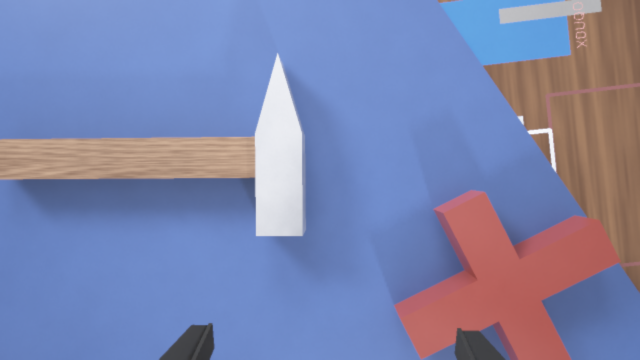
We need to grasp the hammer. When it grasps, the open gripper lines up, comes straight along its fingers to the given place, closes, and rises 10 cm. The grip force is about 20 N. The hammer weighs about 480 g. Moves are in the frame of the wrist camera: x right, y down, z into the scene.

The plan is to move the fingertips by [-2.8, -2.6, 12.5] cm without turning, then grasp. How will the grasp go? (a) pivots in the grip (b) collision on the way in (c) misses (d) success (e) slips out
d

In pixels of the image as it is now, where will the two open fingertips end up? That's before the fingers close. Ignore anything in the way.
[219, 216] and [342, 218]
